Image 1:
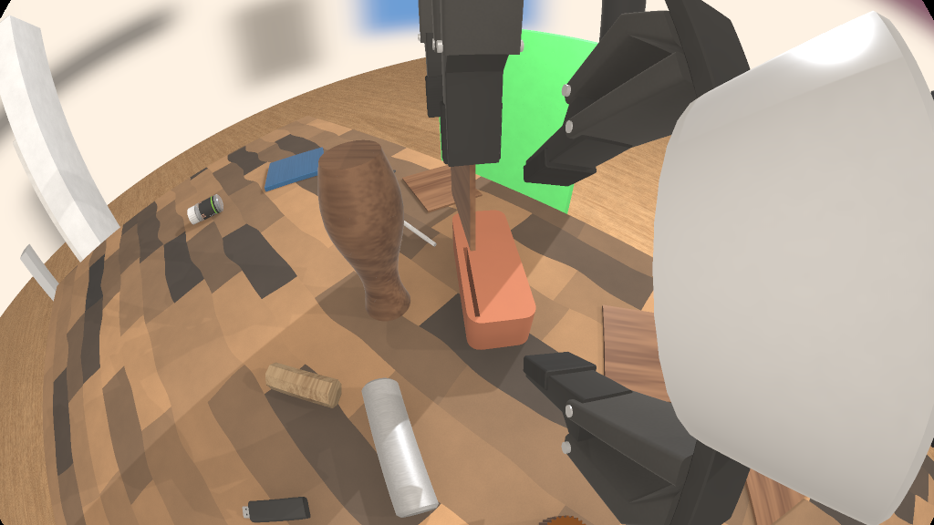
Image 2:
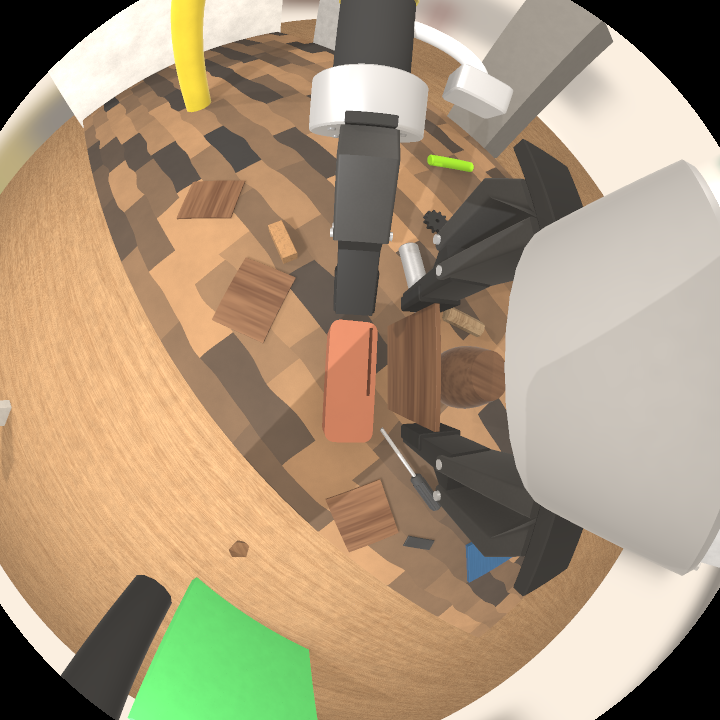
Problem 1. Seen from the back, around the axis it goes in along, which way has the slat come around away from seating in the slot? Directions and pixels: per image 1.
Counterclockwise
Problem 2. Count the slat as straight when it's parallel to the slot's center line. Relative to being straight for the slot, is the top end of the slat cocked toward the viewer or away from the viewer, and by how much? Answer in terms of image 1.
Away from the viewer, 4°
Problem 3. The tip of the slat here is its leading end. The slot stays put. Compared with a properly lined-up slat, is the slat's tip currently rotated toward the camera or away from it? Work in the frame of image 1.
The tip is rotated 4° toward the camera.
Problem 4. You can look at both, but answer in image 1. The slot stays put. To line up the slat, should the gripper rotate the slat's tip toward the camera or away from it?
Rotate the tip 4° away from the camera.
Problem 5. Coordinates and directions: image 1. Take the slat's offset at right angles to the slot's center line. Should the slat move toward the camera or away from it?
toward
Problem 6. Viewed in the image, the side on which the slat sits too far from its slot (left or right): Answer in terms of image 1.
Left
